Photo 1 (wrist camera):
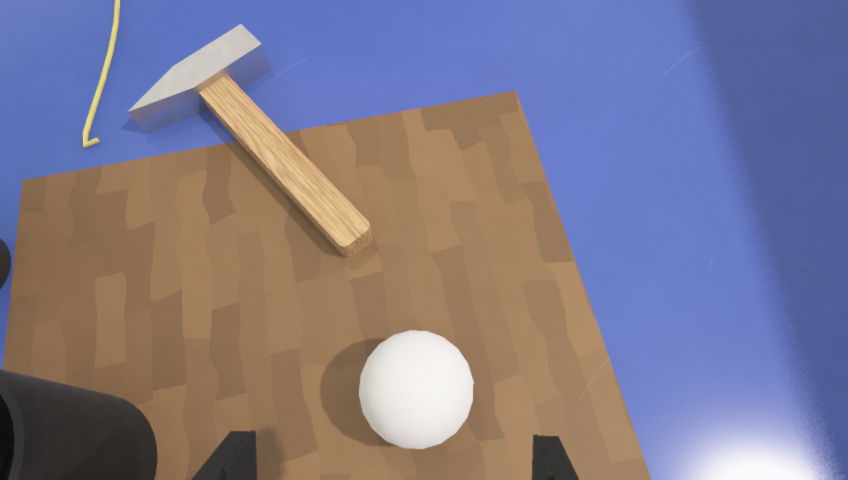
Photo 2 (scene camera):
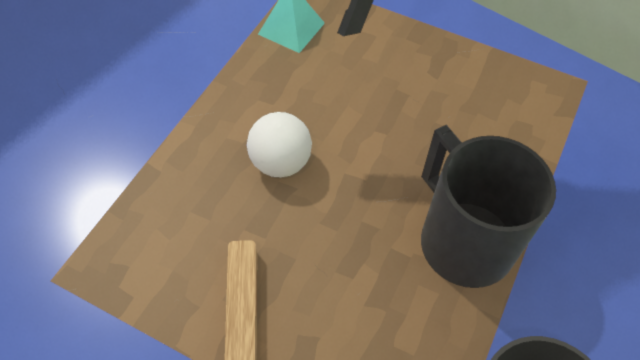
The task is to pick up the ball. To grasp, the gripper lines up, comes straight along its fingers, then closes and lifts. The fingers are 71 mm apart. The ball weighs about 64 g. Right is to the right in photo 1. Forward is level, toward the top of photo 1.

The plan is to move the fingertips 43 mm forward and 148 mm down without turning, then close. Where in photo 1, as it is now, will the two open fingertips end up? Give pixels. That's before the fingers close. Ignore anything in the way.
[349, 386] and [479, 388]

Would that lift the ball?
Yes
